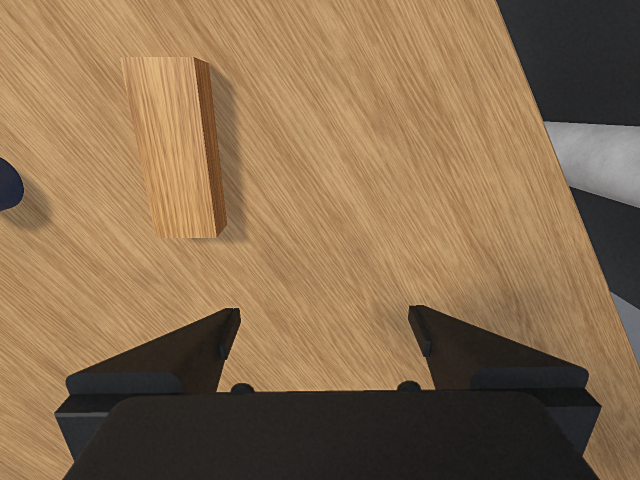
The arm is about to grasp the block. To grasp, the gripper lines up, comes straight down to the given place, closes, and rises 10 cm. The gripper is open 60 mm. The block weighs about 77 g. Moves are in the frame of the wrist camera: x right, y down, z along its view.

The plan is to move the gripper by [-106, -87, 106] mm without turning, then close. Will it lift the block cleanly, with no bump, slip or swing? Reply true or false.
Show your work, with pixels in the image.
Open fingertips: [122, 151] and [210, 149]
Their height above the table: 10 mm
Way in: a finger hits the block at [201, 148].
Answer: false

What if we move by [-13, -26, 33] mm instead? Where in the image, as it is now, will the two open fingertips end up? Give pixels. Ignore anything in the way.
[228, 242] and [359, 240]

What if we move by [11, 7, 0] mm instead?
[270, 334] and [437, 332]

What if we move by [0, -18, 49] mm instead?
[263, 256] and [382, 254]

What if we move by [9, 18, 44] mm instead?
[279, 330] and [401, 328]
